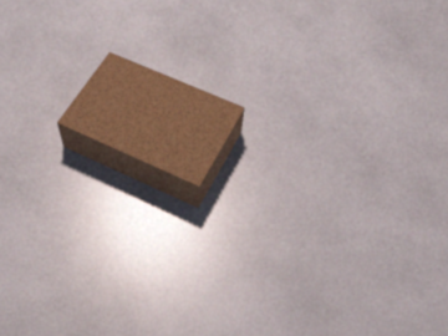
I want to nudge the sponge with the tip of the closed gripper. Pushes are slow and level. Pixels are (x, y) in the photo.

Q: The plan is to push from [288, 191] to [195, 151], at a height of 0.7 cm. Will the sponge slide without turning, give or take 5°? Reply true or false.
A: true
